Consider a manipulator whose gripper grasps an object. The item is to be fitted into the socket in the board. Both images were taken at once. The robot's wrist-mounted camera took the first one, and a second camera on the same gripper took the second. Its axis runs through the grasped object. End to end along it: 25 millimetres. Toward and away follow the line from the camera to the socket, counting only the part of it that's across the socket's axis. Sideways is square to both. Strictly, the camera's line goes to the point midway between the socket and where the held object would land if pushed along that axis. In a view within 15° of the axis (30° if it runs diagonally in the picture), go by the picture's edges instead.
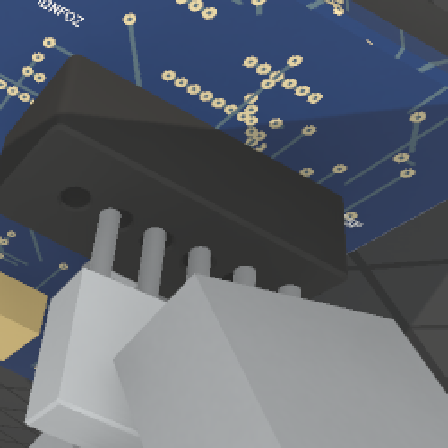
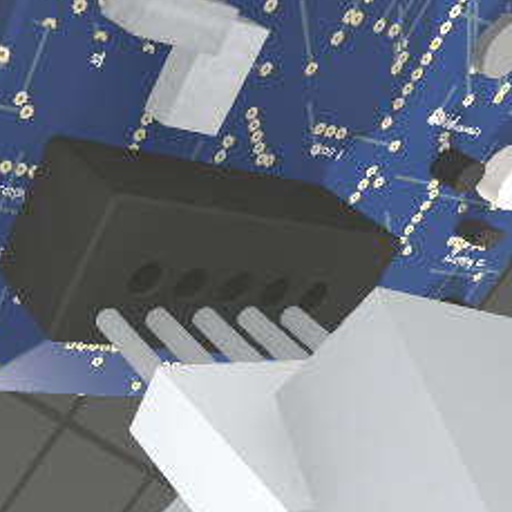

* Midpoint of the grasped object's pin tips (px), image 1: (200, 253)
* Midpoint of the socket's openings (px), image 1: (157, 242)
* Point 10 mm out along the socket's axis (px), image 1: (148, 316)
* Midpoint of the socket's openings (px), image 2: (235, 290)
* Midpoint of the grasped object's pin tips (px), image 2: (202, 316)
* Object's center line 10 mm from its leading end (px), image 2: (273, 385)
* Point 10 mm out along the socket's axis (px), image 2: (308, 356)
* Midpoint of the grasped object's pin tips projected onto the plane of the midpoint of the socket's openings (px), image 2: (195, 309)
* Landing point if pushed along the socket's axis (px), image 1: (200, 244)
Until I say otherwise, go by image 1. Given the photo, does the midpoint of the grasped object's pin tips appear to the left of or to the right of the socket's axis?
Right
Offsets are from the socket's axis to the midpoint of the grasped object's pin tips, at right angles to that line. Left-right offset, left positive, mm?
-4.1 mm
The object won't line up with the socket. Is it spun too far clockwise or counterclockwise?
It's spun 6° too far counterclockwise.
